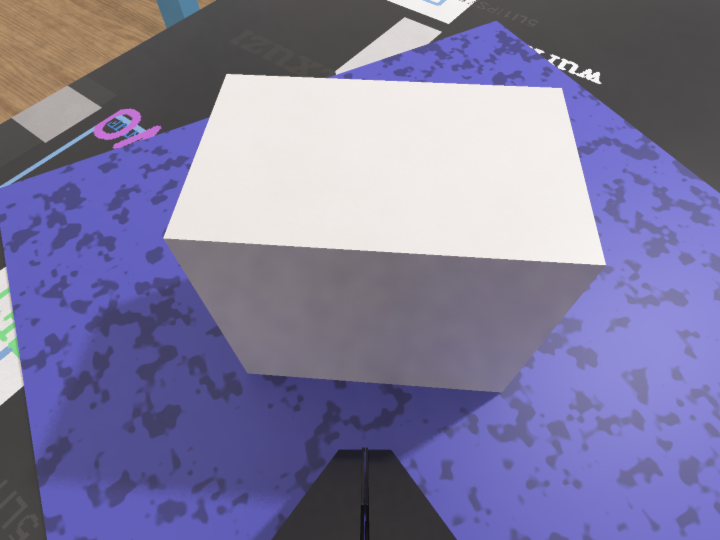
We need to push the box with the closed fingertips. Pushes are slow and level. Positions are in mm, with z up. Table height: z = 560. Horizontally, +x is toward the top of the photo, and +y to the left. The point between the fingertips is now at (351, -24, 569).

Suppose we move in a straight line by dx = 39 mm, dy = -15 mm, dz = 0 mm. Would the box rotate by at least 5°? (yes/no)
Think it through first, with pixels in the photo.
The push goes from (365, 461) to (410, 332).
In the photo, it goes mostly up.
The center of mass is at (380, 252). Projected to the push's height, it's at (378, 300).
The push's line passes right of the center of mass.
Pushing up, right of the center of mass, turns it counterclockwise.
Answer: yes
